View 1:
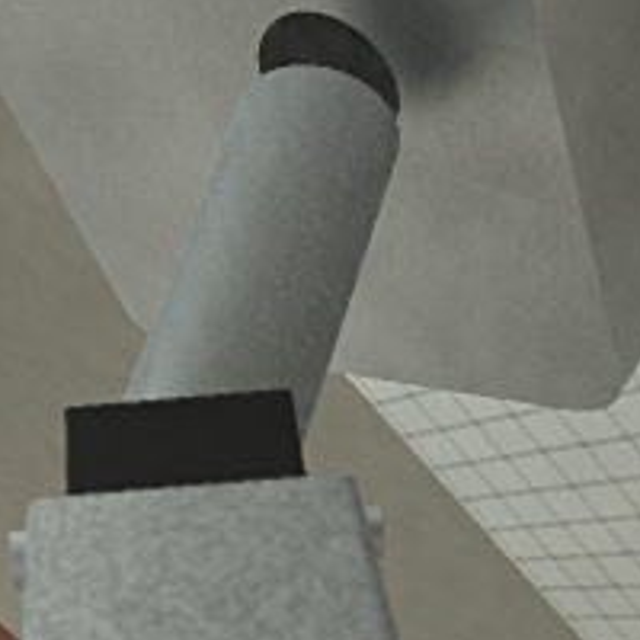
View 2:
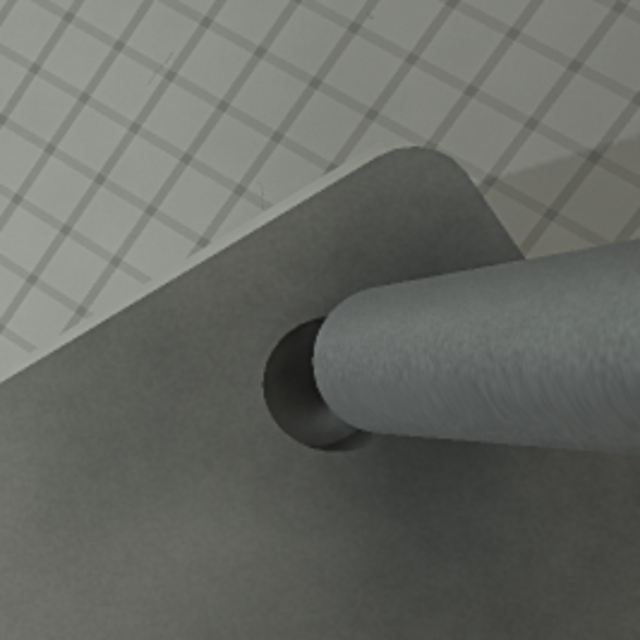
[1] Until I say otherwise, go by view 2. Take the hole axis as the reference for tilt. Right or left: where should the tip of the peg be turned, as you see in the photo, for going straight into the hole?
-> right

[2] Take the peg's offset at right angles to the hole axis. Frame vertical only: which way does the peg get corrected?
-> Toward the bottom

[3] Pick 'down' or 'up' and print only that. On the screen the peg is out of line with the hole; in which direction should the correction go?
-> down

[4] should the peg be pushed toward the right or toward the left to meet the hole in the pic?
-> toward the left
